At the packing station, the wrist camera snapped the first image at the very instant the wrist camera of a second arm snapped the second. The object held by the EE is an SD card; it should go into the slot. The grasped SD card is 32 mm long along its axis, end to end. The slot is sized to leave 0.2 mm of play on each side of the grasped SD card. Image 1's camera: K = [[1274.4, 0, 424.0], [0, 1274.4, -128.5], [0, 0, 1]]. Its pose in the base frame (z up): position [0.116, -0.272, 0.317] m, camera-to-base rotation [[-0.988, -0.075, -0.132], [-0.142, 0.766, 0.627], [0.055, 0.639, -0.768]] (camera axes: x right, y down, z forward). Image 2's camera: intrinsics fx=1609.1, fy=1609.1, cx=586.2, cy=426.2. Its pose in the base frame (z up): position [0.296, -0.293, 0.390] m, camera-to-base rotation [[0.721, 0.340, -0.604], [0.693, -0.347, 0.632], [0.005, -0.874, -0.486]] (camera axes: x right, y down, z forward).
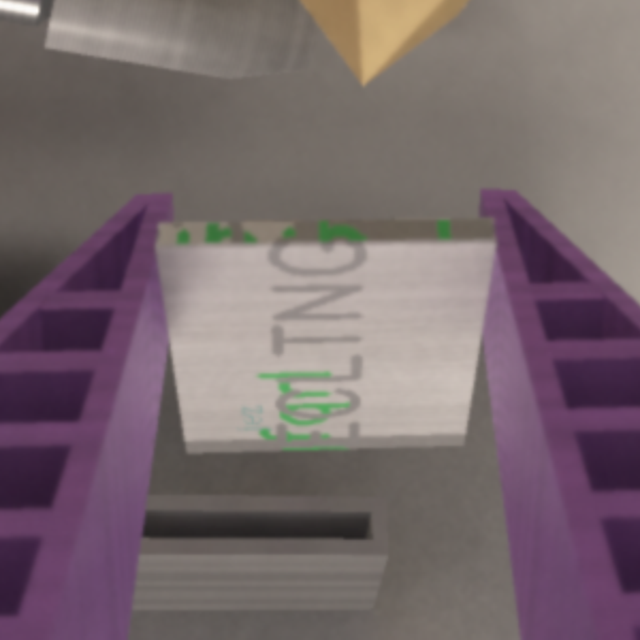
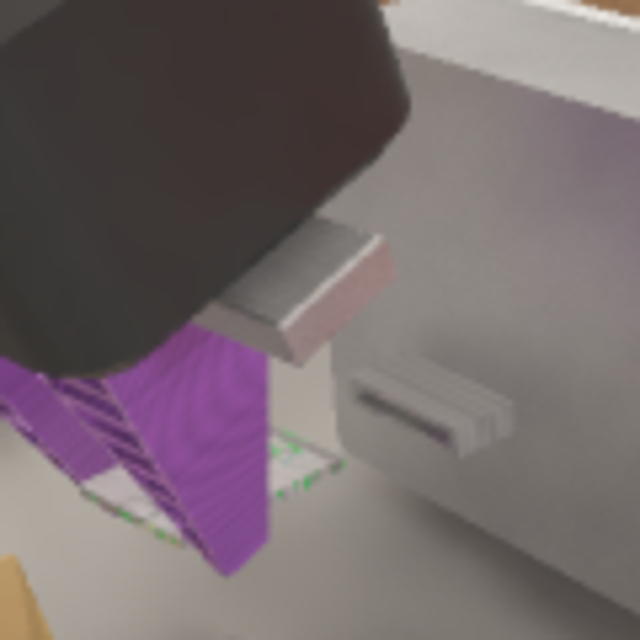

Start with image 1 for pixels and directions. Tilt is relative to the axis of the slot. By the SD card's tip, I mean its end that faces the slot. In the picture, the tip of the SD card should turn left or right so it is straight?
left
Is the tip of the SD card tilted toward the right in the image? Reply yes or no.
yes
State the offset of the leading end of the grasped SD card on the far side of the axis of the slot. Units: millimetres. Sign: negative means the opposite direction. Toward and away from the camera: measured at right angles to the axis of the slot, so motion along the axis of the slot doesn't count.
0.5
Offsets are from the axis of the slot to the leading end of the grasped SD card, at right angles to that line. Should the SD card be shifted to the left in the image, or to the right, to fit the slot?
It should be shifted to the left.
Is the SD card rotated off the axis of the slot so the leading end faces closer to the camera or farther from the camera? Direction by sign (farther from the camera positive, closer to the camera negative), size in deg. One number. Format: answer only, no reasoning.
2
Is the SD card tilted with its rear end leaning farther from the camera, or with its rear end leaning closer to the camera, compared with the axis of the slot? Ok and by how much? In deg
Closer, 2°
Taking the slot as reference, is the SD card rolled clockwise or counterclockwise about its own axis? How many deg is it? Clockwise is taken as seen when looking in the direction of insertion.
0°
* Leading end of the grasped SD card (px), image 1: (326, 438)
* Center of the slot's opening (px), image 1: (245, 524)
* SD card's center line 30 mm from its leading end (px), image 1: (327, 246)
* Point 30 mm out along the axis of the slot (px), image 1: (265, 360)
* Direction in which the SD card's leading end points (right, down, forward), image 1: [-0.05, 0.75, 0.66]
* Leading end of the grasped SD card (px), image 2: (292, 439)
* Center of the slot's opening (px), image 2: (401, 415)
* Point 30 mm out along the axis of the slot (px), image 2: (251, 482)
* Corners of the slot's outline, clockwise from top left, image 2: (354, 384), (450, 434), (451, 448), (355, 398)
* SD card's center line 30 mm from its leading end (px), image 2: (140, 512)
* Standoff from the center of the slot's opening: 17.6 mm
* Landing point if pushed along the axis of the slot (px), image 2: (377, 402)
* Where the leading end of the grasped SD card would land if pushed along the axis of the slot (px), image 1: (309, 527)
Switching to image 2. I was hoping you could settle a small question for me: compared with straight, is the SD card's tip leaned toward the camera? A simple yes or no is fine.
No
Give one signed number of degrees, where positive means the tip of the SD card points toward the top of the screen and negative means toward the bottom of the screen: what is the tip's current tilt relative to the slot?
2
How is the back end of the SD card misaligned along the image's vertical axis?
Tilted down
